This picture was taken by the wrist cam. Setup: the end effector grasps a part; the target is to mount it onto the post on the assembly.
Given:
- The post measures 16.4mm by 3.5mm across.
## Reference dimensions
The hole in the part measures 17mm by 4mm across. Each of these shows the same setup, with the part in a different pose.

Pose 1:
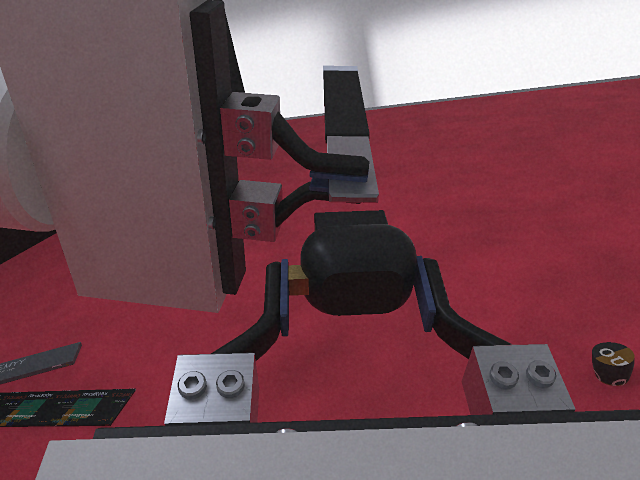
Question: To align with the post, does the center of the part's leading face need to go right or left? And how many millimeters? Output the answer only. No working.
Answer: right, 2 mm

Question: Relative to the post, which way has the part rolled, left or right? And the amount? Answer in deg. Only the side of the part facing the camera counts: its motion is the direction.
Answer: left, 1.3°

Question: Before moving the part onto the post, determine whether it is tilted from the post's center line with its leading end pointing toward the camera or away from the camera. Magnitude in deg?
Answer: toward, 0.4°
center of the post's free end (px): (354, 199)
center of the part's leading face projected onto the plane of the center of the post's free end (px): (347, 202)
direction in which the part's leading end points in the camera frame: [-0.06, -0.58, 0.81]
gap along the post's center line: 11 mm

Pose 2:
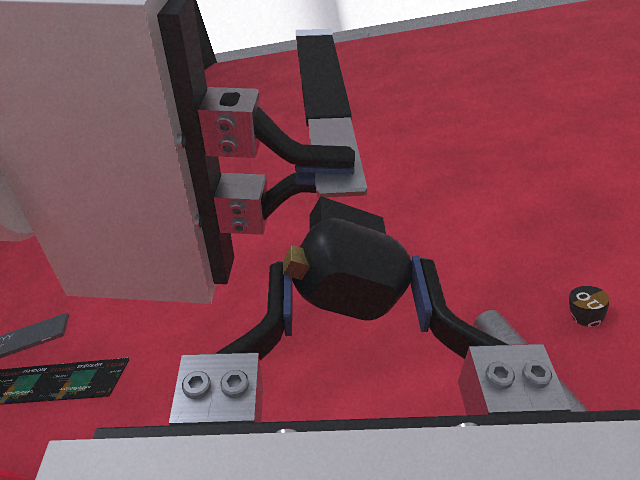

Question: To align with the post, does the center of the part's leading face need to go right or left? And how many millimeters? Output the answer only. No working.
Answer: 0 mm

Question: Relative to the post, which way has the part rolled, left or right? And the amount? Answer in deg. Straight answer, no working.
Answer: right, 24.5°

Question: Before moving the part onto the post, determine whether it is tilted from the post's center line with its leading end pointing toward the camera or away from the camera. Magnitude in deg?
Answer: away, 1.6°
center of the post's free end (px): (342, 194)
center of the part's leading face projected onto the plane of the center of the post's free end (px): (342, 194)
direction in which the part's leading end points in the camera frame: [-0.03, -0.67, 0.74]
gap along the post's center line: 11 mm

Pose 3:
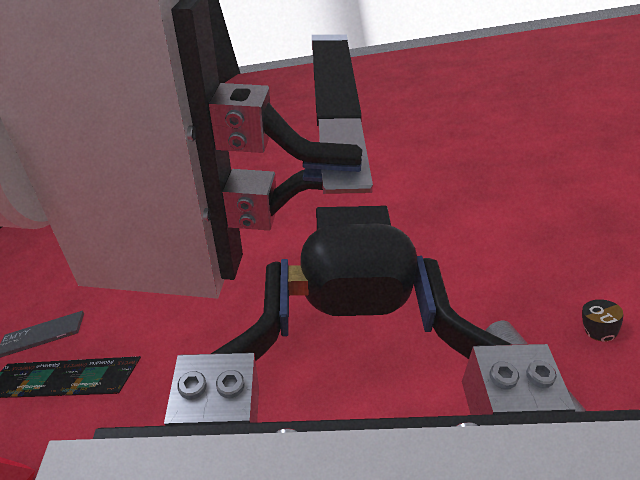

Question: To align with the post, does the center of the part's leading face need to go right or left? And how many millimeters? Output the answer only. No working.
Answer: 0 mm

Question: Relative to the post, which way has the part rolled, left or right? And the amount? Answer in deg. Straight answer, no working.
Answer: 0.0°

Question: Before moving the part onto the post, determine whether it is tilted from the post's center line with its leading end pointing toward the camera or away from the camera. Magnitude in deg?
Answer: 0.0°
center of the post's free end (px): (348, 191)
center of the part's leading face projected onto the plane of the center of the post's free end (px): (348, 191)
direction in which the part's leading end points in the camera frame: [-0.04, -0.67, 0.74]
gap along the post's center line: 13 mm

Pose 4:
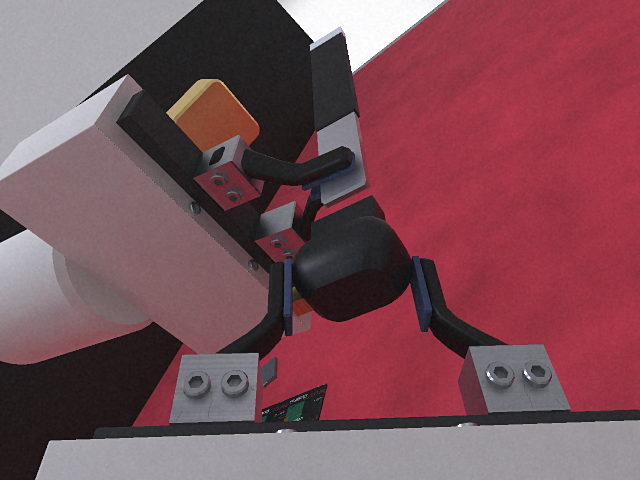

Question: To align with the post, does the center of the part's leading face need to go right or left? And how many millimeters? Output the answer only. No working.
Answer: 0 mm

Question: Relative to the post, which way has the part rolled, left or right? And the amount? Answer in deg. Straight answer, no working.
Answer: right, 1.2°

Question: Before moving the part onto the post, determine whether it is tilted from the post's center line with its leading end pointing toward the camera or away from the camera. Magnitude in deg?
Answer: away, 1.8°
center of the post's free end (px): (346, 196)
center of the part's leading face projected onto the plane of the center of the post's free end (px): (345, 202)
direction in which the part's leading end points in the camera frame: [-0.01, -0.65, 0.76]
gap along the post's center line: 8 mm

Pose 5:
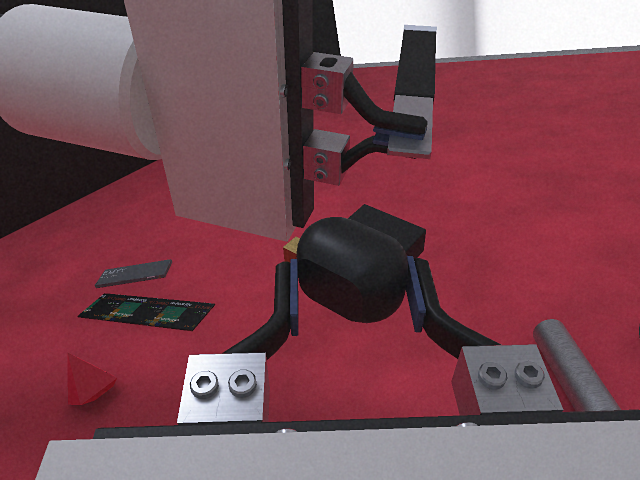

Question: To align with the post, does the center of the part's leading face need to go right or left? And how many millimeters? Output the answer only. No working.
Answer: right, 3 mm

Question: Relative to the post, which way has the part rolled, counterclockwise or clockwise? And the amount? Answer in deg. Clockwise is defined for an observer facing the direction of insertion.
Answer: counterclockwise, 2.8°

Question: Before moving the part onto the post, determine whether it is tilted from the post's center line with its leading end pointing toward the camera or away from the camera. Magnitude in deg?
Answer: away, 1.2°
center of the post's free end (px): (408, 154)
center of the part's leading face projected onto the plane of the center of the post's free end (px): (402, 142)
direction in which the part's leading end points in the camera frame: [0.61, -0.52, 0.60]
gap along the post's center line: 48 mm

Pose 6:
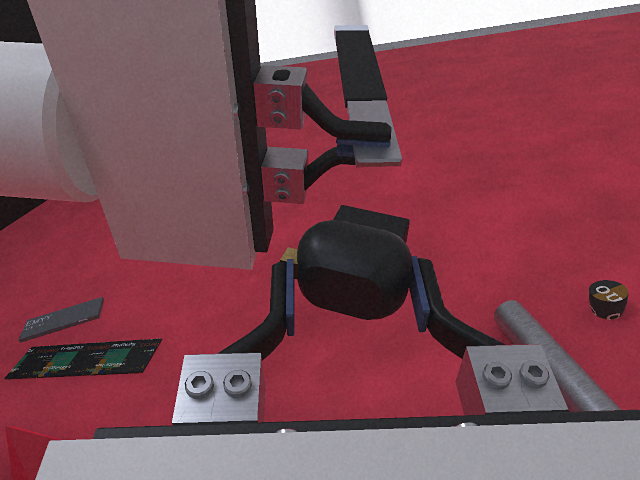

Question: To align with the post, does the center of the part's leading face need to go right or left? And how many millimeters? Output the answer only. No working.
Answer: right, 5 mm

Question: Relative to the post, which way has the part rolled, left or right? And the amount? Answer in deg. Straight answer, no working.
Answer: 0.0°

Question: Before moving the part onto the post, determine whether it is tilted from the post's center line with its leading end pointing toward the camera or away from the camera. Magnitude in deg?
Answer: away, 8.6°
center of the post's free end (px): (379, 164)
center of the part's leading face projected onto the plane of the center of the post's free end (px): (363, 162)
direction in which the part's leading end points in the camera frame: [0.33, -0.58, 0.74]
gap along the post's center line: 33 mm

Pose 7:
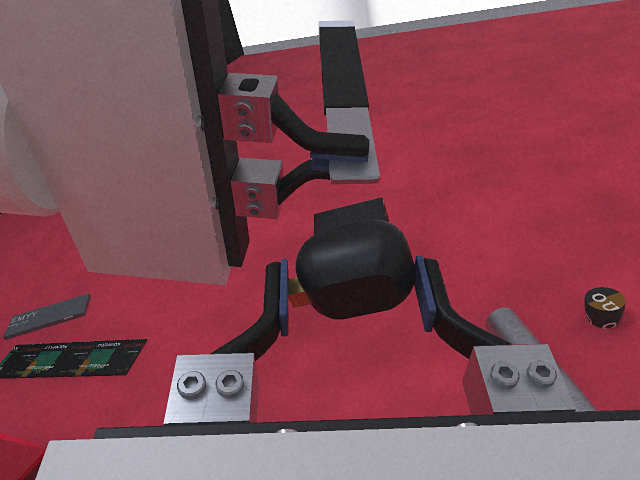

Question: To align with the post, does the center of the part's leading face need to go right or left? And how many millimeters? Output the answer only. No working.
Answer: right, 3 mm

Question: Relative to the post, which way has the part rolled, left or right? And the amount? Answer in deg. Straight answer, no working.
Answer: left, 17.9°

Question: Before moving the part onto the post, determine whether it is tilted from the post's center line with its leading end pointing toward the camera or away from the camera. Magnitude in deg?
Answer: away, 0.5°
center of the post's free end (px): (355, 181)
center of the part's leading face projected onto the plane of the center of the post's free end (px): (347, 182)
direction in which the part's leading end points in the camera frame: [-0.01, -0.69, 0.73]
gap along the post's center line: 16 mm

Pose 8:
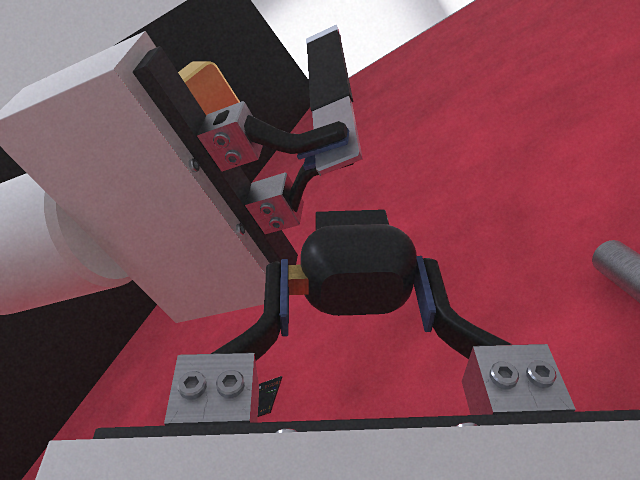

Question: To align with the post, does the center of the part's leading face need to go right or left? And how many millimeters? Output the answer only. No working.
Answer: left, 1 mm

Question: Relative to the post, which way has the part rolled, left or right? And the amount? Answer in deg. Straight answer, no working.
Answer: right, 24.1°

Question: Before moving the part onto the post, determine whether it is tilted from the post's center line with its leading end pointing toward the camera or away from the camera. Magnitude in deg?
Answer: away, 3.2°
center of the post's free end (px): (339, 165)
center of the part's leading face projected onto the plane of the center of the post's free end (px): (343, 173)
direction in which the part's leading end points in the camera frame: [-0.05, -0.60, 0.80]
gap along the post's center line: 27 mm
